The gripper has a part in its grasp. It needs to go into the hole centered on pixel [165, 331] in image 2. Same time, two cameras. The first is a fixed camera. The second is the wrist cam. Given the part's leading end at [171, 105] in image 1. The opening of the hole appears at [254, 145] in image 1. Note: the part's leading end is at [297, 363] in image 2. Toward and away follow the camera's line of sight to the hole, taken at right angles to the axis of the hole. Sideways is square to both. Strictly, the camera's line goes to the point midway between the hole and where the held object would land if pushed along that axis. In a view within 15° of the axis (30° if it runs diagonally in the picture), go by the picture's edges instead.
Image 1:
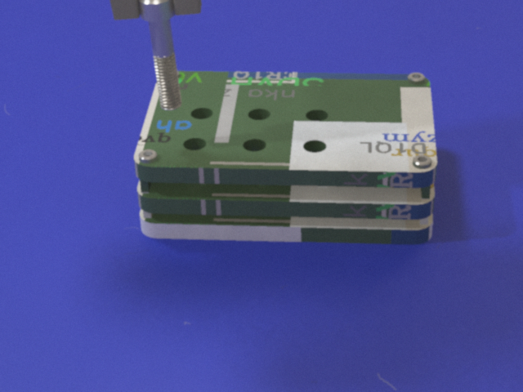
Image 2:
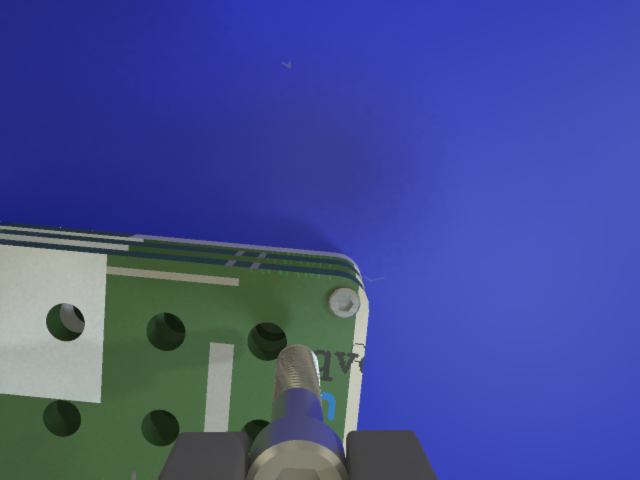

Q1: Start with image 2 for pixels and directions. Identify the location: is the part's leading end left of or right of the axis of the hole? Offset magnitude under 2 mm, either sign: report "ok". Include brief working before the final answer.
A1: Tip at [297, 363], hole at [165, 331]
Gap along the axis ≈ 17.9 mm
Pushed straight in, it lands at [301, 335]
Its miss has a component of 120.5 px right
Scale that way ≈ 4.54 px/mm
Offset = 120.5 / 4.54 = 26.5 mm
Answer: Right
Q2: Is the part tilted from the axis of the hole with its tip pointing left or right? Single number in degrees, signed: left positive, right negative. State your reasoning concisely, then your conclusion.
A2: Tip at [297, 363]
30 mm back along its center line: [297, 436]
If it were straight, that would be at [285, 435]
The difference has a component of 10.4 px right
At about 7.12 px/mm, that's 10.4 / 7.12 = 1.5 mm
Its rear end leans asin(1.5 / 30) = 3° that way, so its tip points left
Answer: 3
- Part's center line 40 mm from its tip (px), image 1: [157, 5]
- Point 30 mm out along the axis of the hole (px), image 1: [252, 74]
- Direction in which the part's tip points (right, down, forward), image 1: [0.08, 0.82, 0.57]
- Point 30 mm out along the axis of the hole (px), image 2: [118, 382]
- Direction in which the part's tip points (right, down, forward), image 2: [-0.02, -0.13, 0.99]
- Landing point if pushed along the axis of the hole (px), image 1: [174, 146]
